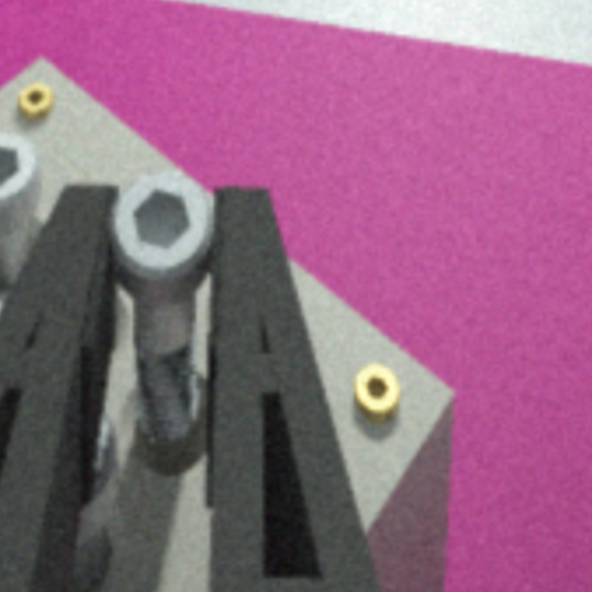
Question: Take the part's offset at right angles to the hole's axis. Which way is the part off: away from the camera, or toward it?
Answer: away

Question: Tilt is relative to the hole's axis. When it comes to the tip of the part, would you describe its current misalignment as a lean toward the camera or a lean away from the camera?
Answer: Away

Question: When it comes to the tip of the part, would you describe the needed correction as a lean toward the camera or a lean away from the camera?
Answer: Toward

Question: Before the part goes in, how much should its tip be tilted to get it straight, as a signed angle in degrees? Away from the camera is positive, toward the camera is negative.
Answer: -8°
